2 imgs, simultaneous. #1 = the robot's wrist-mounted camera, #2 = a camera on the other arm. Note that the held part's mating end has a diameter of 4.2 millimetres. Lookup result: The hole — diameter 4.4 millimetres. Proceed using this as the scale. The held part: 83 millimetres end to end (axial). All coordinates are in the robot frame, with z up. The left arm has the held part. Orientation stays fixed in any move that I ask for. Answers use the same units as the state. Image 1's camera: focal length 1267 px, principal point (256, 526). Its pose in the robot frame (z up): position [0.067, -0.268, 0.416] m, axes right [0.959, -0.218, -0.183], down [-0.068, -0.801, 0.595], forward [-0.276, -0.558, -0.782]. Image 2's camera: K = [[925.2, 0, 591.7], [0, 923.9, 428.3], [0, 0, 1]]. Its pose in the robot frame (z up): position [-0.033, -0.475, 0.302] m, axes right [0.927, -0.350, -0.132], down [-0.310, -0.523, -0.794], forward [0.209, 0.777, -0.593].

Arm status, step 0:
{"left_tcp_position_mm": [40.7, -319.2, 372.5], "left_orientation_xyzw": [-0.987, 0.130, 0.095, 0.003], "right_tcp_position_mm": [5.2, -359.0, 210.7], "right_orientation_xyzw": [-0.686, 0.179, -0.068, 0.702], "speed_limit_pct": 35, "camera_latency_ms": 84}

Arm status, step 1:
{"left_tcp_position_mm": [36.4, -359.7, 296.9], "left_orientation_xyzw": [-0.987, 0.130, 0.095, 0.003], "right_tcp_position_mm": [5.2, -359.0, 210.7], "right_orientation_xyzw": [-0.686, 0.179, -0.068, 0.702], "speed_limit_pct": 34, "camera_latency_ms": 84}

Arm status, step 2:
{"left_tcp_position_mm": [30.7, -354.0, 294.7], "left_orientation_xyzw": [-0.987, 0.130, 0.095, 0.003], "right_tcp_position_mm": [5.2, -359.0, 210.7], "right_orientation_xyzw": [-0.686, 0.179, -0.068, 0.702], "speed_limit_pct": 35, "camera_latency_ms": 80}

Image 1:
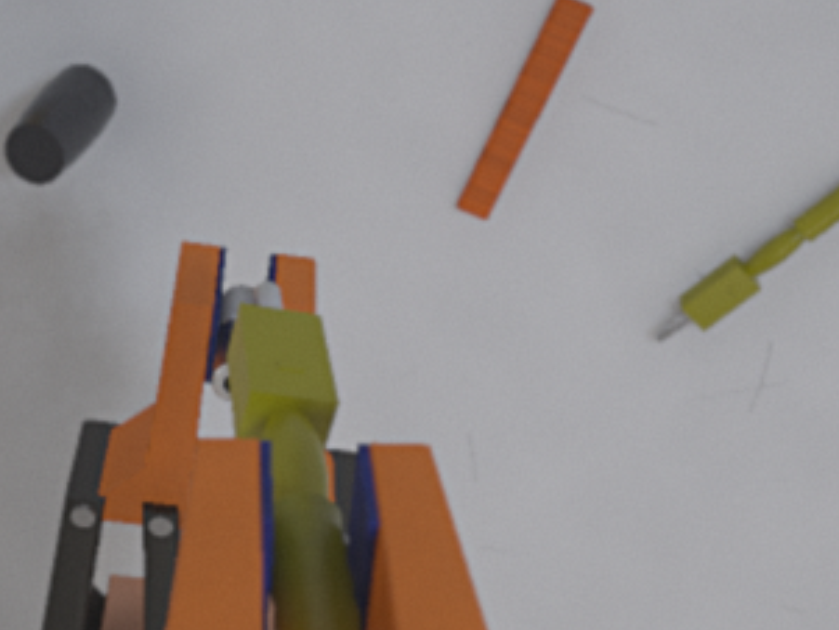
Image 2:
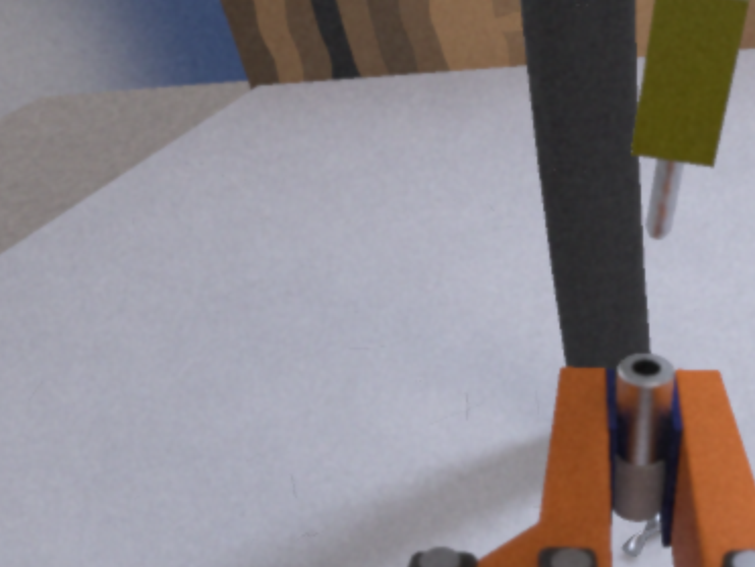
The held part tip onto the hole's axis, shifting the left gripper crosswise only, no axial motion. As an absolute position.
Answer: [19.9, -375.9, 294.2]

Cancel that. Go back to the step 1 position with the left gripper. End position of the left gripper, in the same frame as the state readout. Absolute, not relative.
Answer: [36.4, -359.7, 296.9]

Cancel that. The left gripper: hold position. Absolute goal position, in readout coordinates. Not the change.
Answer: [30.7, -354.0, 294.7]

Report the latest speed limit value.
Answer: 35%
